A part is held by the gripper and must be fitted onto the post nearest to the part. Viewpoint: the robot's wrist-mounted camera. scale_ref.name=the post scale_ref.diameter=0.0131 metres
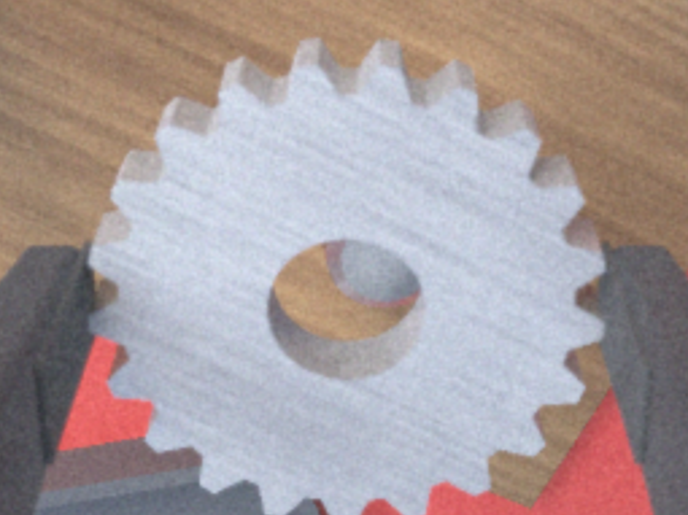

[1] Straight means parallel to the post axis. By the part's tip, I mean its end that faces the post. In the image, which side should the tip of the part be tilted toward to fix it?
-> Left
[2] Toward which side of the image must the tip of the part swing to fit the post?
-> Left
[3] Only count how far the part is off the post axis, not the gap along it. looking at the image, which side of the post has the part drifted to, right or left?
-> left
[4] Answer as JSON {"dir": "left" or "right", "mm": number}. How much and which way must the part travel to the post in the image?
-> {"dir": "right", "mm": 4.7}
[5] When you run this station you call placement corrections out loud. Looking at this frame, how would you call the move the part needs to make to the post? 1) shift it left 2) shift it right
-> 2
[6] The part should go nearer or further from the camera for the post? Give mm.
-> Further, 1.7 mm.
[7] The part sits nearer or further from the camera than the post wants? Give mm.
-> Nearer, 1.7 mm.
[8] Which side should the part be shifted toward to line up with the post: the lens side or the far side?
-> the far side
